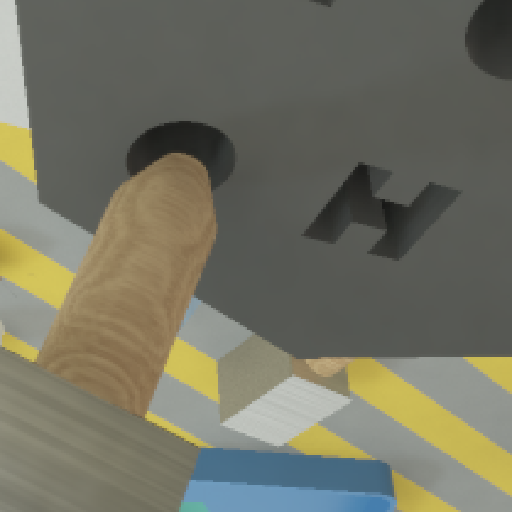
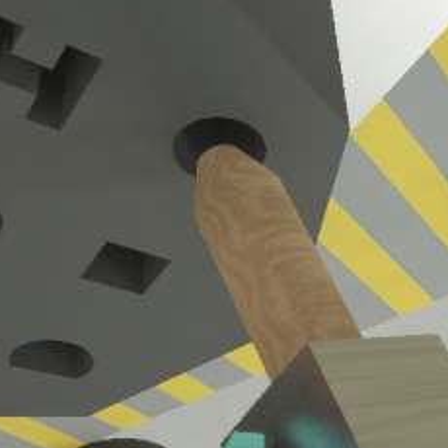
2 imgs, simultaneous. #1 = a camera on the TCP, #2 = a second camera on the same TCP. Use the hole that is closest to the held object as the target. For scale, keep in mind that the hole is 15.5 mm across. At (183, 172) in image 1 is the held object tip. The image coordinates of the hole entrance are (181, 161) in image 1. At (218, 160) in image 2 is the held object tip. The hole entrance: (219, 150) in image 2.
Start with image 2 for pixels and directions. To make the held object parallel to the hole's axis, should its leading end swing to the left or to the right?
Right
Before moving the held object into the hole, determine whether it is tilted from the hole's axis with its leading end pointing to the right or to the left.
Left
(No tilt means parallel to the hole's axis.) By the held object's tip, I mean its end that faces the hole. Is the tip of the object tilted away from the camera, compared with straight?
No
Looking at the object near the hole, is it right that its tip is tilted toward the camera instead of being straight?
Yes
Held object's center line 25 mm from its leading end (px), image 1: (124, 307)
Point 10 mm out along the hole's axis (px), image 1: (183, 214)
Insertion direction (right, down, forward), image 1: [0.03, -0.80, 0.59]
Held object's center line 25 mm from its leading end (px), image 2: (276, 277)
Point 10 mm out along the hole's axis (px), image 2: (221, 195)
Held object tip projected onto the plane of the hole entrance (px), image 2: (218, 150)
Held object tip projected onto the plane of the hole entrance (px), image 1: (182, 161)
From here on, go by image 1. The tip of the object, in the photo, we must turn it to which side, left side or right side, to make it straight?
left
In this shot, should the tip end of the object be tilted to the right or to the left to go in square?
It should be tilted to the left.
